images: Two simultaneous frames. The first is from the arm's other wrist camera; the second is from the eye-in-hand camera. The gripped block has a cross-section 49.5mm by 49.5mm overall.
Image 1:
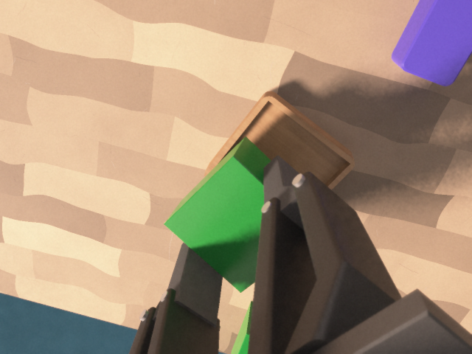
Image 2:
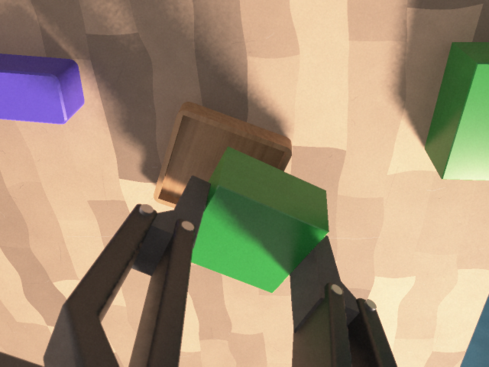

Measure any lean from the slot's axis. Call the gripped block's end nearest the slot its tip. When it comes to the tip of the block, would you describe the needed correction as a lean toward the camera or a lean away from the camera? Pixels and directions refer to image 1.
Toward
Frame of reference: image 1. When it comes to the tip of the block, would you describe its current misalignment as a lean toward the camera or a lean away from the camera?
Away
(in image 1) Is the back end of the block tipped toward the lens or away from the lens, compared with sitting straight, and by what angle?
Toward the lens, 2°
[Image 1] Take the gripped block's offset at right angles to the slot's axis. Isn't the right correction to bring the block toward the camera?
Yes
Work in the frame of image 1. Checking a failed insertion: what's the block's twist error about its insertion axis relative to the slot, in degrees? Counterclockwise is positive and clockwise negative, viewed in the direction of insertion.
-6°
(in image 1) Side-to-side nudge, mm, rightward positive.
11.4 mm
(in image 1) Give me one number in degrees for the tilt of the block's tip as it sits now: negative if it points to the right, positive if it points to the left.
-5°
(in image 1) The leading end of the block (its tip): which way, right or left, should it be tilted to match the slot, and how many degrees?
Left, 5°
